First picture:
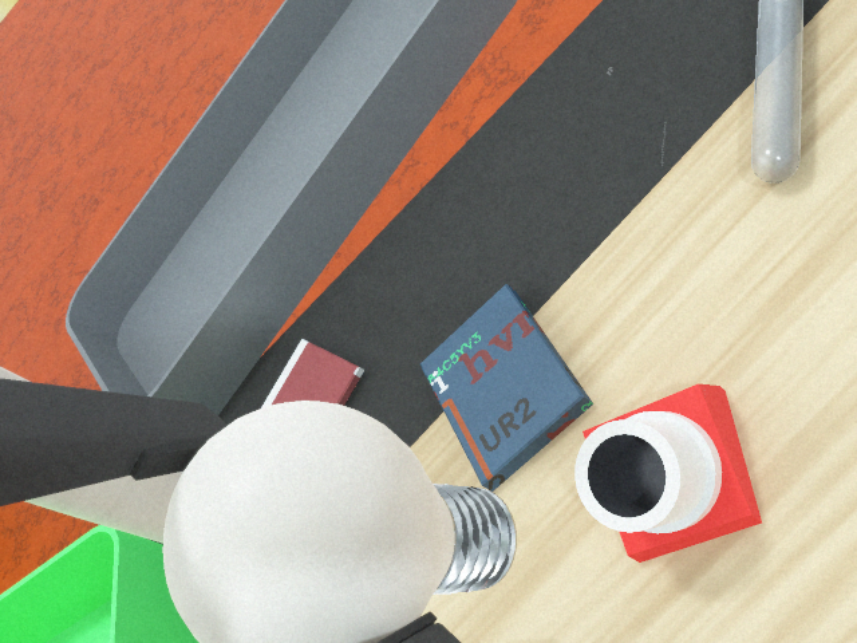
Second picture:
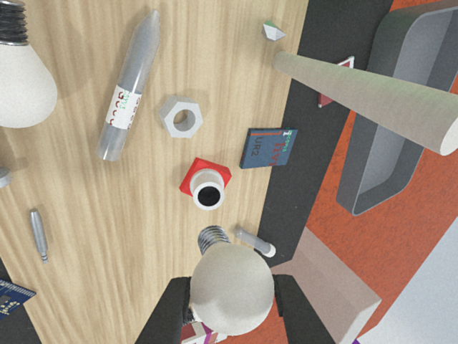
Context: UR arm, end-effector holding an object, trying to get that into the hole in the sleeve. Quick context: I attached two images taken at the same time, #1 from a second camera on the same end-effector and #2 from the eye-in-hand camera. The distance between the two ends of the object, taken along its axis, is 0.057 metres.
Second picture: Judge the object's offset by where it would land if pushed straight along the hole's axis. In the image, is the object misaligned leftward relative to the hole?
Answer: Yes
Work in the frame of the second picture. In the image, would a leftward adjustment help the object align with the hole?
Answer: No
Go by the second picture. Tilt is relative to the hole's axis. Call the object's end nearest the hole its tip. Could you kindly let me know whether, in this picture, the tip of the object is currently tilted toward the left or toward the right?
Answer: The tip is tilted toward the left.
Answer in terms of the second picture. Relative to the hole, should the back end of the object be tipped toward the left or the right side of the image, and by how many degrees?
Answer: Toward the left side, 8 degrees
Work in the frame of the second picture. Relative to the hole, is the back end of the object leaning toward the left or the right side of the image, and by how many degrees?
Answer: Toward the right side, 8 degrees
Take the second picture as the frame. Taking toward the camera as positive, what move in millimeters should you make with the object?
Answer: -6.6 mm
